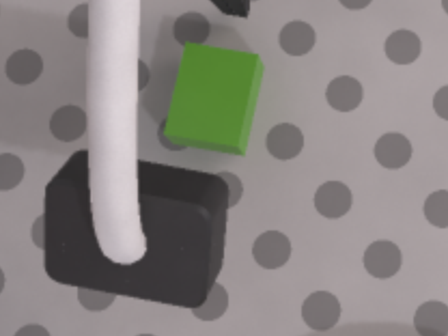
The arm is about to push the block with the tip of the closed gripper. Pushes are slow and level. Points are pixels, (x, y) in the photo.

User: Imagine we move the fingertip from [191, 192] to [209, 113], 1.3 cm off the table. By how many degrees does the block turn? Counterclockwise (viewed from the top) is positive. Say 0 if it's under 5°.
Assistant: 0
